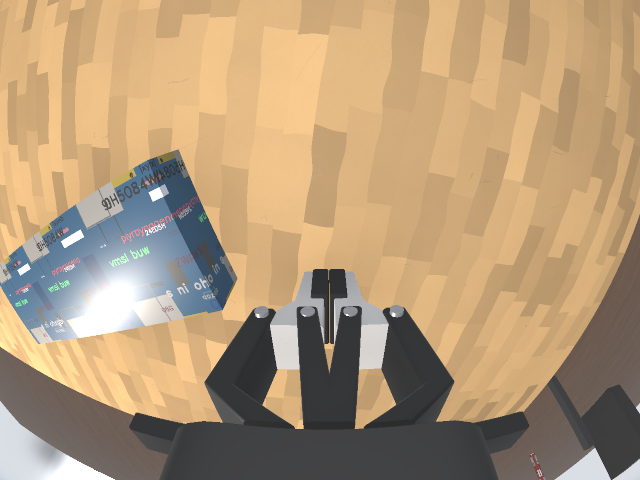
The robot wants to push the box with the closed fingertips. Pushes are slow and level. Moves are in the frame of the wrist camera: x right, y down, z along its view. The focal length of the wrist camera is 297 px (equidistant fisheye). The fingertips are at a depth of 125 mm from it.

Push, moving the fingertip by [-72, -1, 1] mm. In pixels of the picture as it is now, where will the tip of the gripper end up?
[174, 286]

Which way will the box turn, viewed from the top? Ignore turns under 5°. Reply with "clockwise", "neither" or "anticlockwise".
neither

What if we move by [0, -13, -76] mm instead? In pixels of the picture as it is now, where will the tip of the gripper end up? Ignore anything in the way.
[342, 295]

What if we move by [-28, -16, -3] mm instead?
[262, 255]
